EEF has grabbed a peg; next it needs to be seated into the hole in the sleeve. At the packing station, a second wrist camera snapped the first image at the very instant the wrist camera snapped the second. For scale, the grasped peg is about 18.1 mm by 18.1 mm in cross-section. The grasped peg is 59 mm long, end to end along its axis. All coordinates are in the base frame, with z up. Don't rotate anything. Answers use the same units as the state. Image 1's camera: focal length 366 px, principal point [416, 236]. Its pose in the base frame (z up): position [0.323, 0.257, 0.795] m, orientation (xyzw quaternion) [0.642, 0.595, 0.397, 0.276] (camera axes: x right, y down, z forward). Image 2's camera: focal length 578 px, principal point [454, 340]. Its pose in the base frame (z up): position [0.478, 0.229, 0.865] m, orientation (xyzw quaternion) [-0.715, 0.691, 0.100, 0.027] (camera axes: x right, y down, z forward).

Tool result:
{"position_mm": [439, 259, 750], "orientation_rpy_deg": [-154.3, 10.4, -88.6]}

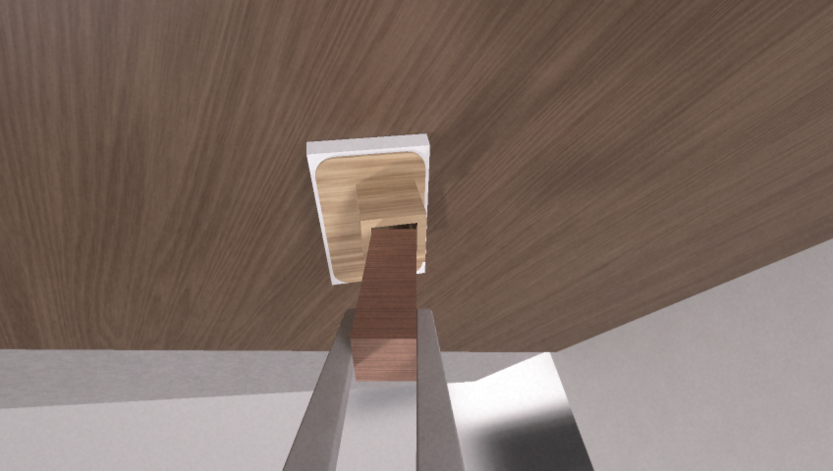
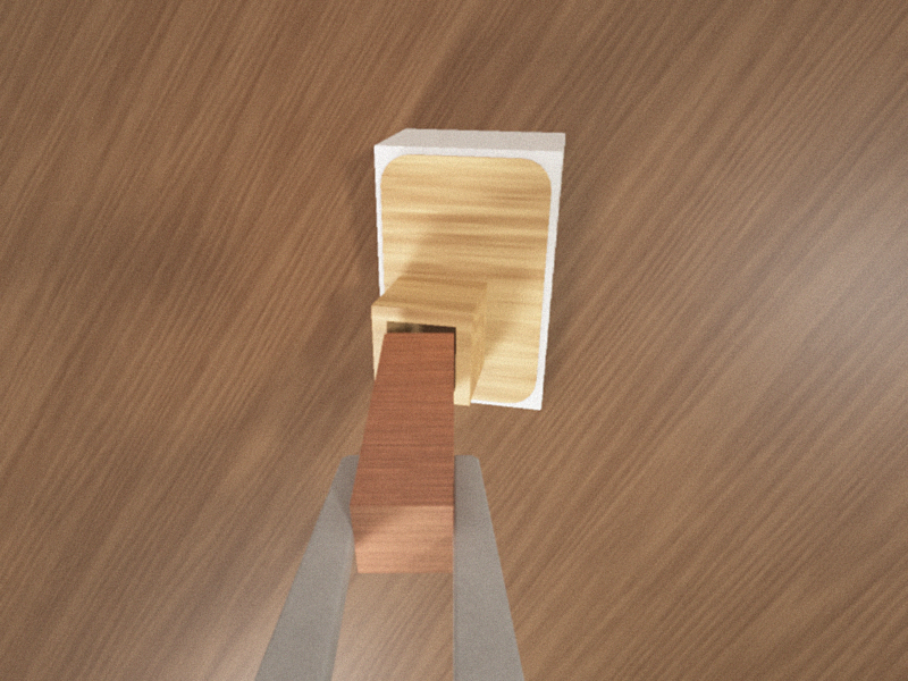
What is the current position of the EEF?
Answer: [439, 259, 750]

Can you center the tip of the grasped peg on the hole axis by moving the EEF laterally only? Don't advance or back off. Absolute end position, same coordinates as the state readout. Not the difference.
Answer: [439, 259, 750]

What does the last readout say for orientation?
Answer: [-154.3, 10.4, -88.6]
